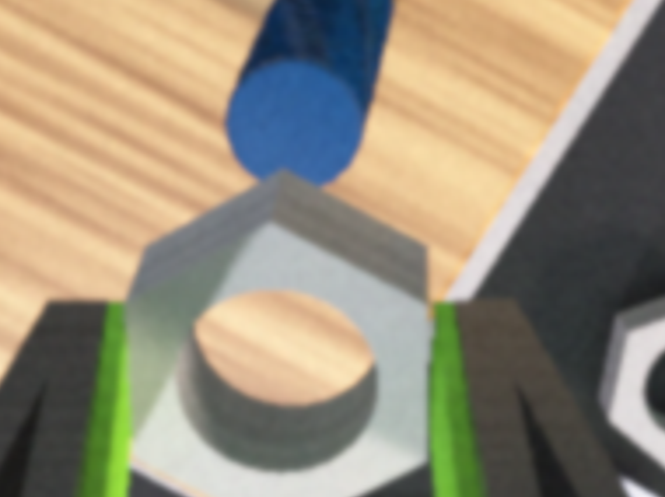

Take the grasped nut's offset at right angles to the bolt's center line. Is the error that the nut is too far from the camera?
Yes

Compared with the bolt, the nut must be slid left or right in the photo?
Left

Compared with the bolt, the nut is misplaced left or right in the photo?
Right

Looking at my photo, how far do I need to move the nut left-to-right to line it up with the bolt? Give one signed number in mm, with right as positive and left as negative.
-3.3 mm
